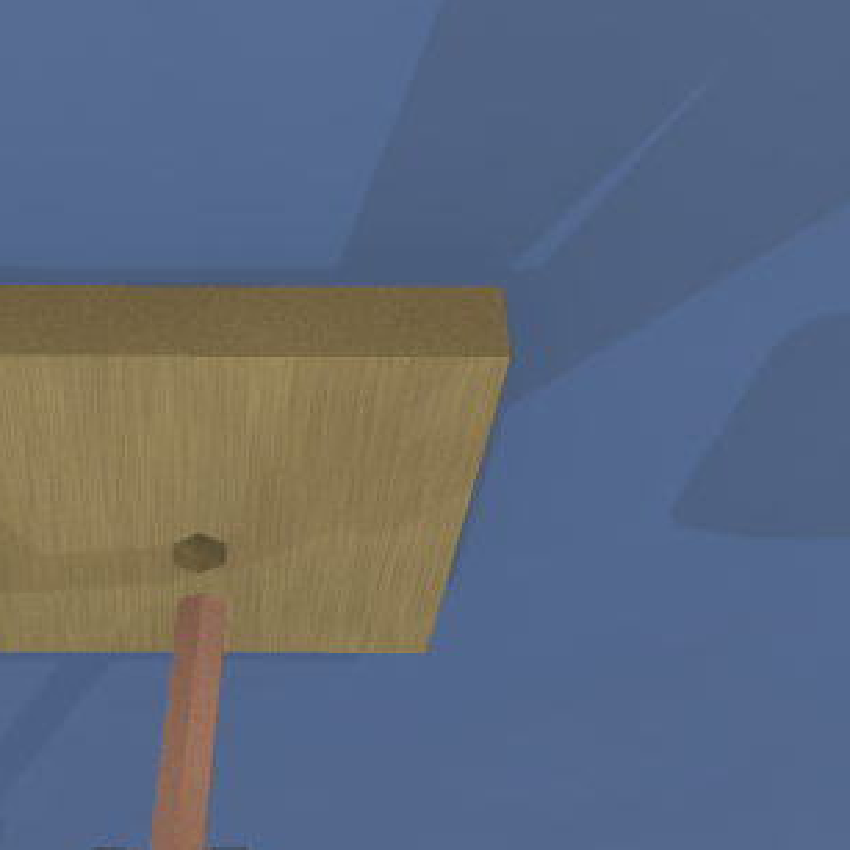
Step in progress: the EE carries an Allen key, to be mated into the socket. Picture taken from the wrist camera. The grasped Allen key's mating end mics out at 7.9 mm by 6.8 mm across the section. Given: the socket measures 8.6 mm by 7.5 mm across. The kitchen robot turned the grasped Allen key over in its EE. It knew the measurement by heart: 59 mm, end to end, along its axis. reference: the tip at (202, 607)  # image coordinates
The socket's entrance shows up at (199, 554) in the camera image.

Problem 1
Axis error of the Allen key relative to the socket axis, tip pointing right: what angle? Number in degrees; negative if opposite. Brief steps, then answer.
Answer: Tip at (202, 607)
30 mm back along its center line: (182, 792)
If it were straight, that would be at (204, 793)
The difference has a component of 21.5 px left
At about 7.53 px/mm, that's 21.5 / 7.53 = 2.9 mm
Its back end leans asin(2.9 / 30) = 6° that way, so its tip points right
Final answer: 6
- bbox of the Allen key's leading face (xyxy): [181, 593, 223, 622]
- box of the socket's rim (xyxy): [172, 534, 225, 572]
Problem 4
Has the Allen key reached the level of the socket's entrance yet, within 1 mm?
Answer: no
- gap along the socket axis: 7.9 mm
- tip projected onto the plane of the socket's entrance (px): (202, 562)
